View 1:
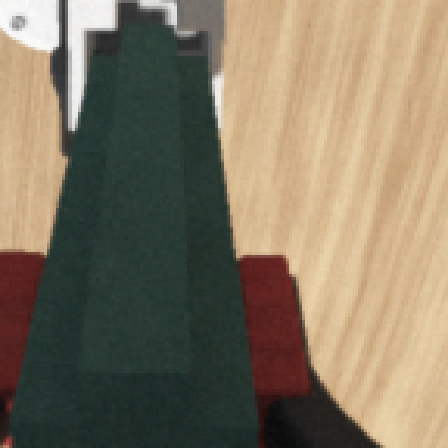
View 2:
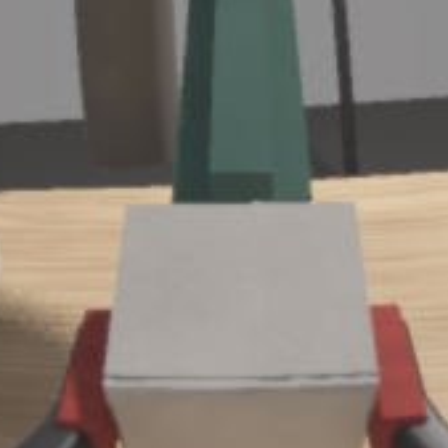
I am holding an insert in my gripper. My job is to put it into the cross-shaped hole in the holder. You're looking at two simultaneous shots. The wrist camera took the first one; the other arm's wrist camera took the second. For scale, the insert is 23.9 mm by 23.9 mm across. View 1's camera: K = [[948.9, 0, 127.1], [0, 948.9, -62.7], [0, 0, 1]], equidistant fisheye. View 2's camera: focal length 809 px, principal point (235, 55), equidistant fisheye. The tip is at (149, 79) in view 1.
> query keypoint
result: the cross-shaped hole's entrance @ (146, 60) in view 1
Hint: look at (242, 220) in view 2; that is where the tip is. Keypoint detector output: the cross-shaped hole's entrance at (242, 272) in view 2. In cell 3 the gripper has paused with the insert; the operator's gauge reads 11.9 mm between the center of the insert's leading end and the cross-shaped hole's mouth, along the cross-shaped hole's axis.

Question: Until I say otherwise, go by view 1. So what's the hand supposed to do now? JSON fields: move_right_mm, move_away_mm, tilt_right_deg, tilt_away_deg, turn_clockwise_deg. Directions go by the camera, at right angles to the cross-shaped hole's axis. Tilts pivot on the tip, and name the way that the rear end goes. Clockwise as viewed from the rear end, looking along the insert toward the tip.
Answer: {"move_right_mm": -0.8, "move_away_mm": 0.0, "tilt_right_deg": 0, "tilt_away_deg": 0, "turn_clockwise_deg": 0}
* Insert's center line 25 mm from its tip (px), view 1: (147, 126)
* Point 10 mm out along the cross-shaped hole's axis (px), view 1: (145, 76)
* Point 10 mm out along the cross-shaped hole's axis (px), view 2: (242, 226)
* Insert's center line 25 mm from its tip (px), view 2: (241, 125)
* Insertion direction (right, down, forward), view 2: [0.00, 0.60, -0.80]
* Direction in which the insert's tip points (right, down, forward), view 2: [0.00, 0.60, -0.80]
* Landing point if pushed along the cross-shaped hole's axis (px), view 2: (242, 274)
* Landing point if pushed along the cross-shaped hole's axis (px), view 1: (150, 60)
